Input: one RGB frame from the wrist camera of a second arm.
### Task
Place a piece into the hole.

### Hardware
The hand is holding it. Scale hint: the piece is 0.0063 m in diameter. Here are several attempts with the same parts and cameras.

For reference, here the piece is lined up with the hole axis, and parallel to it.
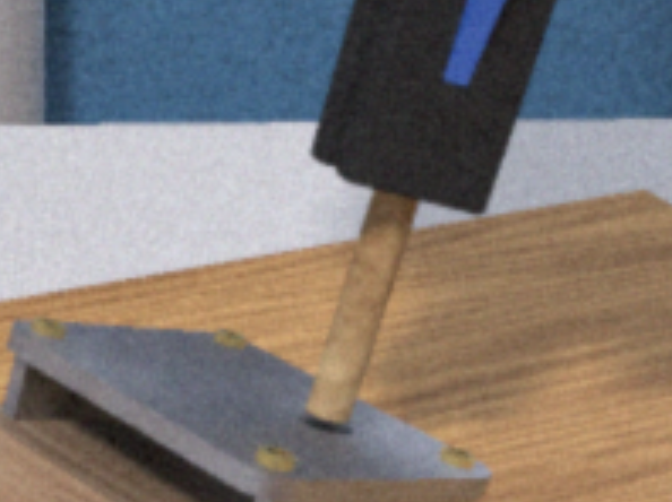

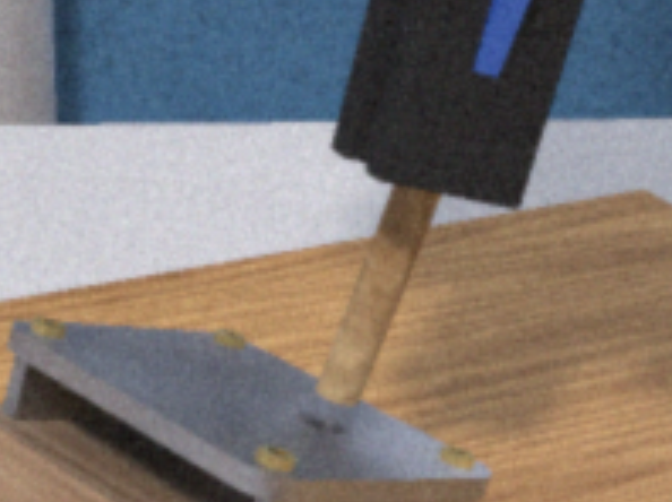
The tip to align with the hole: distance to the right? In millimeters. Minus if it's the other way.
-0.5

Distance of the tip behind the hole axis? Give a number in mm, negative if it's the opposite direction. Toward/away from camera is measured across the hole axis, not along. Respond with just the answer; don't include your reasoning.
1.4

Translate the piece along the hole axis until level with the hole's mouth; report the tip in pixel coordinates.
[329, 422]
